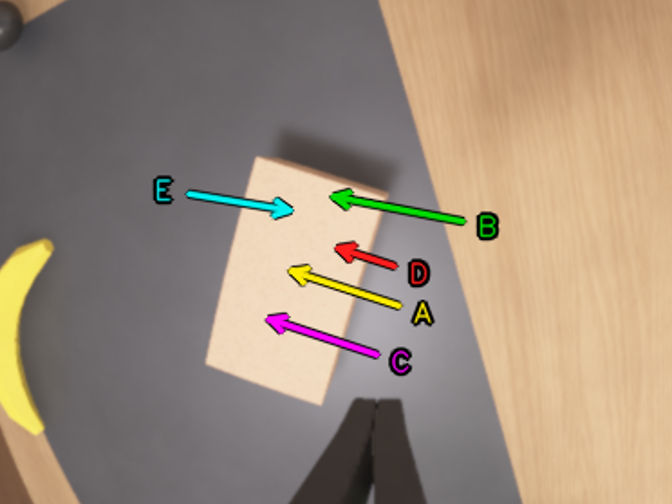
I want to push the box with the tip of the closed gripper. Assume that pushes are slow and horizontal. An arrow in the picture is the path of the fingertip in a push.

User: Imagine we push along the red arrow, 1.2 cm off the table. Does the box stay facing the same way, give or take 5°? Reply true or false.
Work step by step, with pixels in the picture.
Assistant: The push goes from [394, 266] to [338, 248].
In the picture, it goes mostly left.
The center of mass is at [296, 278]. Projected to the push's height, it's at [299, 275].
The push's line passes above the center of mass.
Pushing left, above the center of mass, turns it counterclockwise.
Answer: false
